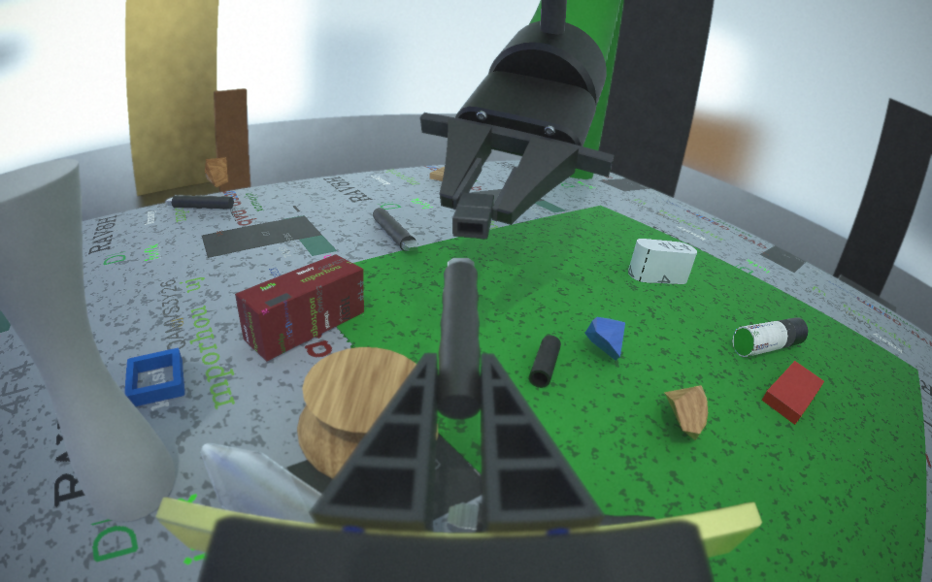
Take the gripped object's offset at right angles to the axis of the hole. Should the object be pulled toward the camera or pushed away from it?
pulled
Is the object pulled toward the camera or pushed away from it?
pushed
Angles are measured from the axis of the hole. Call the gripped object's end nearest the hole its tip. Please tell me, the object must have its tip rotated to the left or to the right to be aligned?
To the right.
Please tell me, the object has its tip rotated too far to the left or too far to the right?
Too far to the left.
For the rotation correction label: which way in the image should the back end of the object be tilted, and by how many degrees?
Left, 8°
